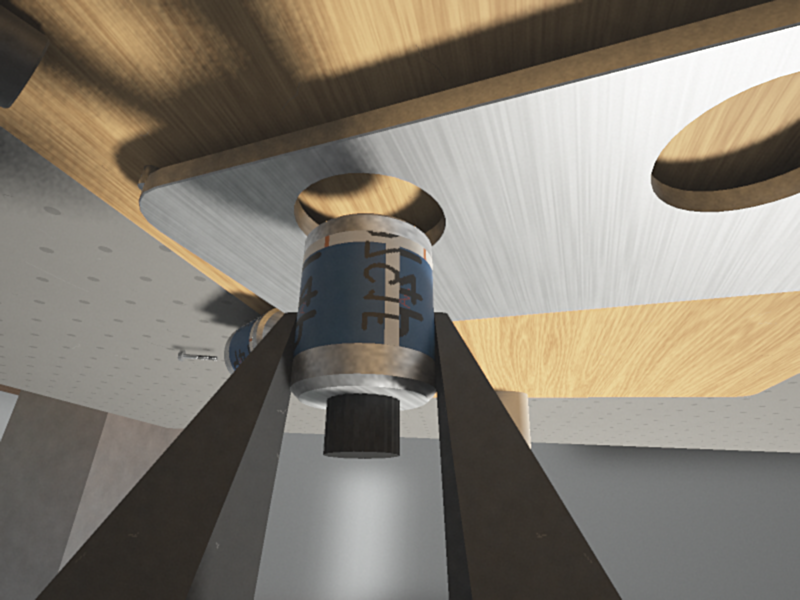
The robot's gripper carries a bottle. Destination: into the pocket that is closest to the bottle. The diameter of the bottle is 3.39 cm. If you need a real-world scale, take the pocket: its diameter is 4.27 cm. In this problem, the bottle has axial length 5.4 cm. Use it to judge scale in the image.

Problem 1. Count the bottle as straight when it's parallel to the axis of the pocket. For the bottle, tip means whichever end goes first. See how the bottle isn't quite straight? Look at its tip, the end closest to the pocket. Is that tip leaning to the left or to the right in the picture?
Left
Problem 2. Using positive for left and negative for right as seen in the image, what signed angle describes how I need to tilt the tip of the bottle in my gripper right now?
-3°
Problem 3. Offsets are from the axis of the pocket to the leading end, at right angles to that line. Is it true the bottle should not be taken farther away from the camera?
No
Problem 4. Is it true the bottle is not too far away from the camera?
Yes
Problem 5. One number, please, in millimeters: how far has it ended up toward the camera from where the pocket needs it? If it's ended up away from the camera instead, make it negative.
+2.2 mm
